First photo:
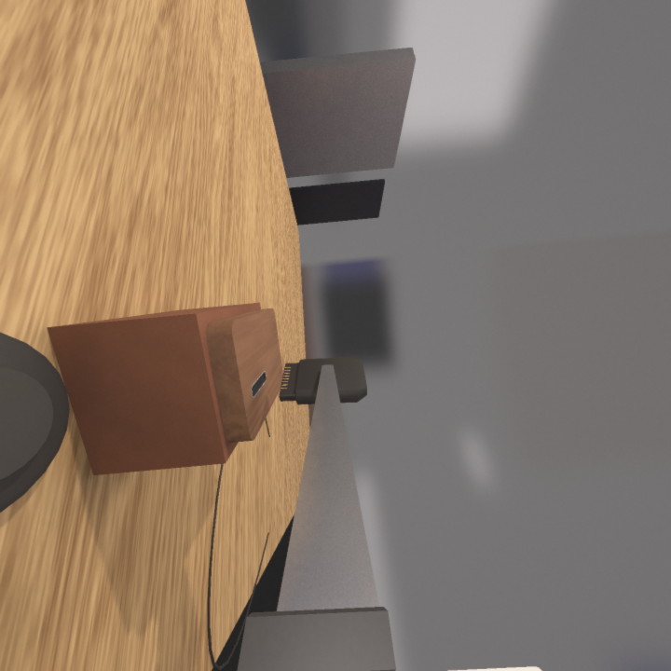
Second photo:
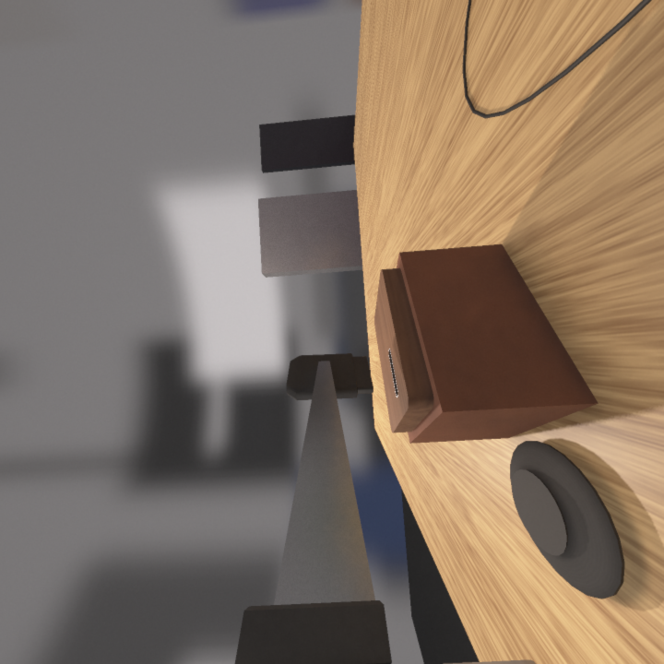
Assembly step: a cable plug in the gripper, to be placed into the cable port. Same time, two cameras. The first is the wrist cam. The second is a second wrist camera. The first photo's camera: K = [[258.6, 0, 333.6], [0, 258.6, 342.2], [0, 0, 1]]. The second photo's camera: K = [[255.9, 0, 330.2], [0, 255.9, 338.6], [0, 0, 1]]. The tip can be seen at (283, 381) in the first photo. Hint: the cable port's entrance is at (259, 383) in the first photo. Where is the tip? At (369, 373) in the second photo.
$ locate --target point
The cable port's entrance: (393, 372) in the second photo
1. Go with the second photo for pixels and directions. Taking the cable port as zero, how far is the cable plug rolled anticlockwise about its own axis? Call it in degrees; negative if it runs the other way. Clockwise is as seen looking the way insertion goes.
23
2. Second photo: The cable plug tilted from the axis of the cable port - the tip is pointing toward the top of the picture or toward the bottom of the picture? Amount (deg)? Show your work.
Tip at (369, 373)
50 mm back along its center line: (290, 376)
If it were straight, that would be at (290, 378)
The difference has a component of 1.7 px toward the top of the picture
At about 1.6 px/mm, that's 1.7 / 1.6 = 1.1 mm
Its tail end leans asin(1.1 / 50) = 1° that way, so its tip points toward the bottom of the picture
So: Down, 1 degree
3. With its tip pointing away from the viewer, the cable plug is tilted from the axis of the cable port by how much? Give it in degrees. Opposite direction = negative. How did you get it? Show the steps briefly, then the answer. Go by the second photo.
If it were straight, the cable plug would be seen about 84° from end-on
It's seen about 81° from end-on
Its tail end leans 84 - 81 = 3° toward the viewer, so its tip points away from the viewer
So: 3
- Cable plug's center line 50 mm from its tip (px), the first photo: (363, 377)
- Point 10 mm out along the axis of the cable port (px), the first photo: (275, 381)
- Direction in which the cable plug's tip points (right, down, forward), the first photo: [-1.00, 0.04, -0.01]
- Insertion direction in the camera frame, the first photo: [-1.00, 0.09, 0.00]
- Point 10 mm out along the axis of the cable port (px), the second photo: (377, 373)
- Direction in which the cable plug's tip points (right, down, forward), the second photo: [1.00, -0.04, 0.01]
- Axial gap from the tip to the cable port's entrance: 14.7 mm
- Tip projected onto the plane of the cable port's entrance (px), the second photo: (393, 372)
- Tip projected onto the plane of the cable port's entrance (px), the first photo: (259, 383)
